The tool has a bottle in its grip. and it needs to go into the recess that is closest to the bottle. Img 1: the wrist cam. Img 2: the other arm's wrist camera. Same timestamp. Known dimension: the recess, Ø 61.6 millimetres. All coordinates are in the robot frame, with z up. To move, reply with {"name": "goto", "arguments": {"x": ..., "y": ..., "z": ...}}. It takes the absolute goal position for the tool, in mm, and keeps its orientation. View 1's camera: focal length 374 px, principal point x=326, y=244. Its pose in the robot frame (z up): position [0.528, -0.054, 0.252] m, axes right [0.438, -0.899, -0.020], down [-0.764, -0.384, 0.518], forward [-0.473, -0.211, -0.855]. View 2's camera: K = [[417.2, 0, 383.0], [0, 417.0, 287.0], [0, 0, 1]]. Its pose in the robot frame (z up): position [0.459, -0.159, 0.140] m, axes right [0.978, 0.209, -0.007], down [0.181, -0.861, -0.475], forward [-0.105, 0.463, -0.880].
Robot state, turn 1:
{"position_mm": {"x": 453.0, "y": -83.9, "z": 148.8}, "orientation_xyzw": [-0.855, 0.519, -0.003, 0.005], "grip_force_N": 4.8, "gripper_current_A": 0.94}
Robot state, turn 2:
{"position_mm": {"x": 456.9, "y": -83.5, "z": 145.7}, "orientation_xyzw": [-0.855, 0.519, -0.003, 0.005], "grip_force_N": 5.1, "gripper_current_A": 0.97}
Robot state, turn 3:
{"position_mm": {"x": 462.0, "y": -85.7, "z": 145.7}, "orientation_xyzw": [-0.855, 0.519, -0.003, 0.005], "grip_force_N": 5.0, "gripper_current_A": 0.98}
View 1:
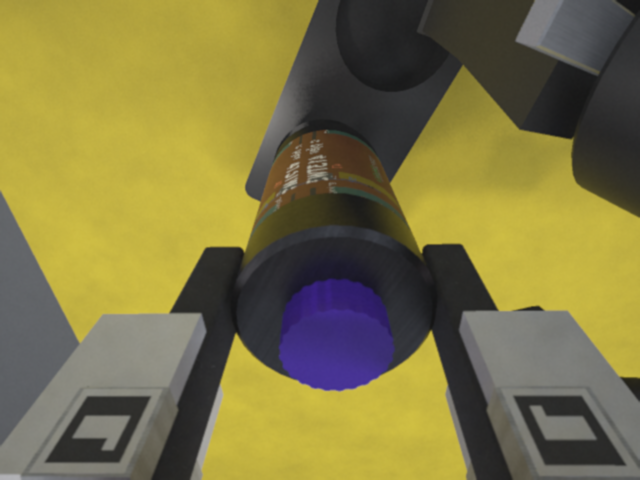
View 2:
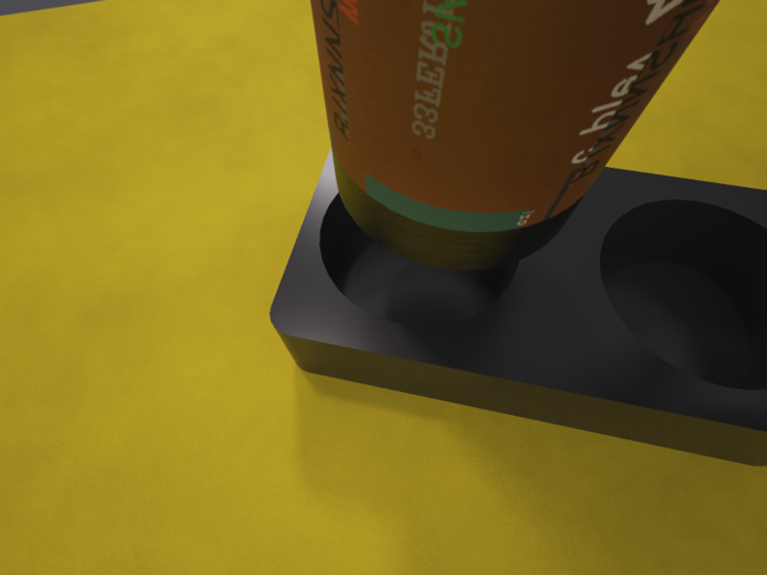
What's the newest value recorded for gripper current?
0.98 A
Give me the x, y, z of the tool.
{"x": 462.0, "y": -85.7, "z": 145.7}
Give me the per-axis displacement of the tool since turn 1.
{"x": 9.0, "y": -1.8, "z": -3.1}
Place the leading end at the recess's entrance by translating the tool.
{"name": "goto", "arguments": {"x": 455.4, "y": -86.6, "z": 118.3}}
